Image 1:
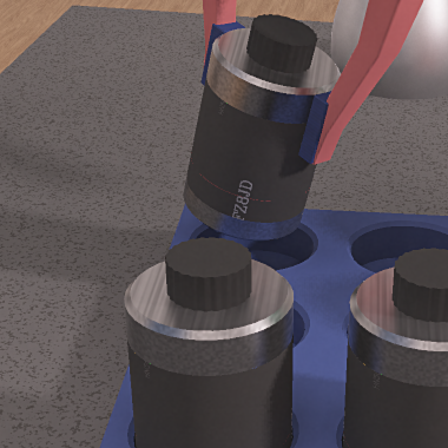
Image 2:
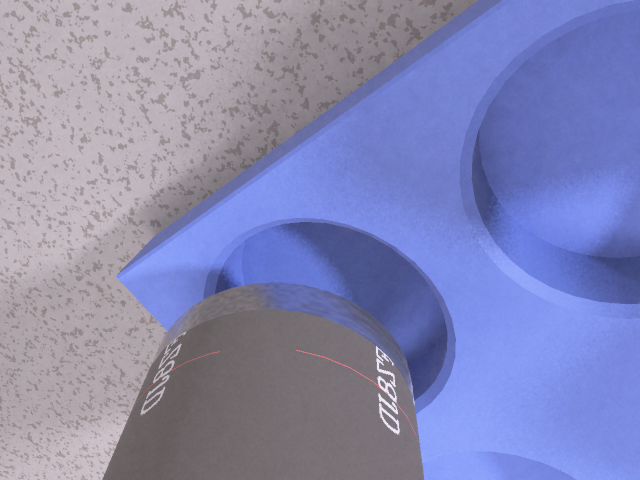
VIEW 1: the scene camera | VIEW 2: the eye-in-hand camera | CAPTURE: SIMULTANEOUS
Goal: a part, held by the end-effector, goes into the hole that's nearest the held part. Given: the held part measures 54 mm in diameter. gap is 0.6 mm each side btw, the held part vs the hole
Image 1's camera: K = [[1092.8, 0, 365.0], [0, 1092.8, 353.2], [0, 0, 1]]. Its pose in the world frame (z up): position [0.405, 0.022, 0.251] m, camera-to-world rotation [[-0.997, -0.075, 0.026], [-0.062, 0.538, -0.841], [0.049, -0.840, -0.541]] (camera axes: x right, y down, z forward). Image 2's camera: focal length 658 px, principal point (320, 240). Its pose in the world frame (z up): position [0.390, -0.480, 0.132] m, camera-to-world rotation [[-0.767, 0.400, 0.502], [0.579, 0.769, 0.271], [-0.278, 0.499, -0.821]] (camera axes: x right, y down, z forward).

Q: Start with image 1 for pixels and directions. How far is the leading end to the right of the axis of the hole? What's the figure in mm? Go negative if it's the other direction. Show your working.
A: Leading end at (242, 208), hole at (254, 241)
Gap along the axis ≈ 16.1 mm
Pushed straight in, it lands at (242, 240)
Its miss has a component of 11.4 px to the left
Scale that way ≈ 2.19 px/mm
Offset = 11.4 / 2.19 = 5.2 mm
Answer: -5.2
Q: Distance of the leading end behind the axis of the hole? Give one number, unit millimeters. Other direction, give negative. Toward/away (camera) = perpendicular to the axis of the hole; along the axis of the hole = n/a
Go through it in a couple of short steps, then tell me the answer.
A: Image 1: leading end at (242, 208), hole at (254, 241)
Image 2: leading end at (282, 386), hole at (323, 332)
Let g be the gap along the axis, d the offset away from image 1's camera, and s the offset to the right in image 1
s ≈ -5.2 mm
In image 1 it looks 14.8 mm out along the axis: 0.89 g + 0.45 d = 14.8
In image 2 it looks -3.3 mm across the axis (right is positive): -0.9 d + 0.43 s = -3.3
Solving: g = 16.0 mm, d = 1.2 mm
Answer: +1.2
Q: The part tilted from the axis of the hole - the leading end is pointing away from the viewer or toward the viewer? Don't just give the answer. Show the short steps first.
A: If it were straight, the part would be seen about 65° from end-on
It's seen about 58° from end-on
Its tail end leans 65 - 58 = 7° toward the viewer, so its leading end points away from the viewer
Answer: away
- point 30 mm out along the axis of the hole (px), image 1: (253, 180)
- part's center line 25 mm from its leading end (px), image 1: (253, 160)
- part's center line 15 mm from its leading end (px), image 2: (275, 439)
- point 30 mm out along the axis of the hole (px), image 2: (280, 430)
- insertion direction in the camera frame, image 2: [0.28, -0.50, 0.82]
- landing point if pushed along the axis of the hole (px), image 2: (305, 339)
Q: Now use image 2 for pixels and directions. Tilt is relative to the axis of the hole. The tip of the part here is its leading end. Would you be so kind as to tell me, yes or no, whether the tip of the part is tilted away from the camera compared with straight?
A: Yes
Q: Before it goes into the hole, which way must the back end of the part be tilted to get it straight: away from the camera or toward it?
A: The back end must be tilted 8° away from the camera.
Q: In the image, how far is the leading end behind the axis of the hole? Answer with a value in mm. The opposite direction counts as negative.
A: +4.2
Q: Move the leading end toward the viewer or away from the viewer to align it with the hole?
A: toward
